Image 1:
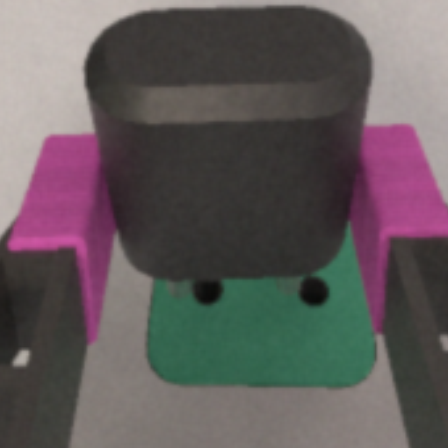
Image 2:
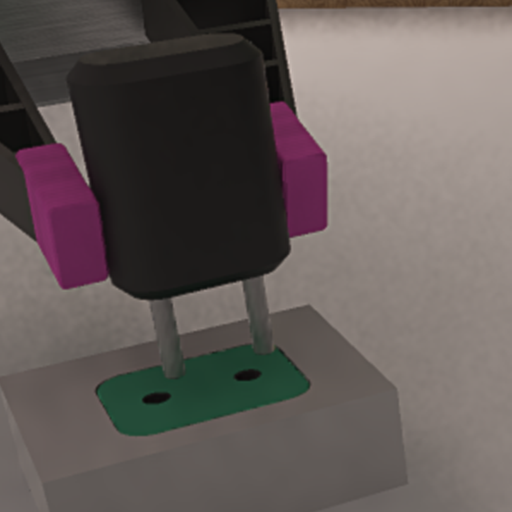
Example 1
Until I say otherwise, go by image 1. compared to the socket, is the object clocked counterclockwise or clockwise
counterclockwise
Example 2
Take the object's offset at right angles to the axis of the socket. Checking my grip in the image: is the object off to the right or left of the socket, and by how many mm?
Left, 5 mm
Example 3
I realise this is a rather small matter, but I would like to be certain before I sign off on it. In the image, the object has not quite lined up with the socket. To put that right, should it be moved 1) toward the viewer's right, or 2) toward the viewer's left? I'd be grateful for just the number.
1
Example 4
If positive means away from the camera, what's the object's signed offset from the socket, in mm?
-1 mm
